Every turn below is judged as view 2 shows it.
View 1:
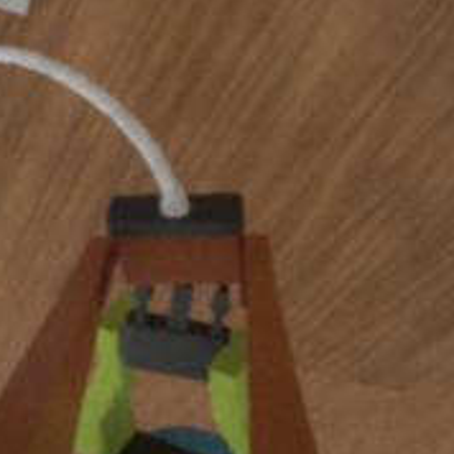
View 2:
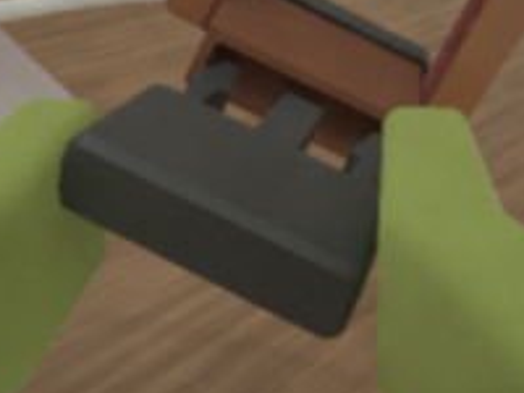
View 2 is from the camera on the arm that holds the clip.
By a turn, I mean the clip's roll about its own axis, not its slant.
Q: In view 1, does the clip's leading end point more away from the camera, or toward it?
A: toward
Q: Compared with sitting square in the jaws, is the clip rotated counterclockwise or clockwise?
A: clockwise
